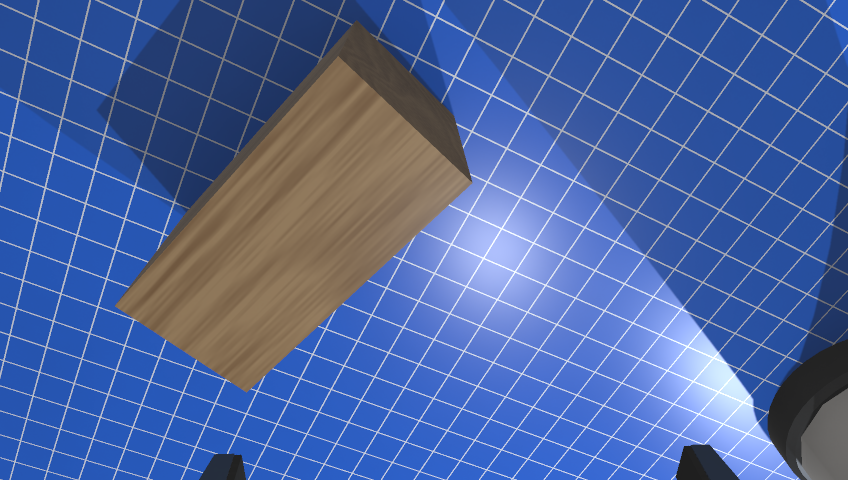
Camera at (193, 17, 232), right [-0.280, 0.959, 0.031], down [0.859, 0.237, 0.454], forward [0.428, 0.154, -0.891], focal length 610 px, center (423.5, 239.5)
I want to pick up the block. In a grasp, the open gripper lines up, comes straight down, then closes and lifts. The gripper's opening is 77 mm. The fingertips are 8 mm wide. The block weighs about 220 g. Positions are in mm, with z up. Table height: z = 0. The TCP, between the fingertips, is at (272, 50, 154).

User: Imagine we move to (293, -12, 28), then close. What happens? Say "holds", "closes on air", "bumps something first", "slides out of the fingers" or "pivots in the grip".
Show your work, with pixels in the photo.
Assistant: Open fingertips: (143, 201) and (357, 200)
Their height above the table: 28 mm
Way in: a finger hits the block at (351, 244).
Answer: bumps something first

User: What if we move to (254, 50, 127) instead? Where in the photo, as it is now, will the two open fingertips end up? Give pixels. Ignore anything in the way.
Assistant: (289, 302) and (665, 297)

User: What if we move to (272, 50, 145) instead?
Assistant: (256, 429) and (658, 422)

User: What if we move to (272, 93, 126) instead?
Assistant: (464, 404) and (796, 398)

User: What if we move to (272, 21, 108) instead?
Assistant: (166, 291) and (491, 287)

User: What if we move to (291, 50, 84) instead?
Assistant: (290, 326) and (552, 322)

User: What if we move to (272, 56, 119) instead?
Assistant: (305, 350) and (637, 345)

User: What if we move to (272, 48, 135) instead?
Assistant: (254, 391) and (630, 385)

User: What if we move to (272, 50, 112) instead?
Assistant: (286, 328) and (608, 324)
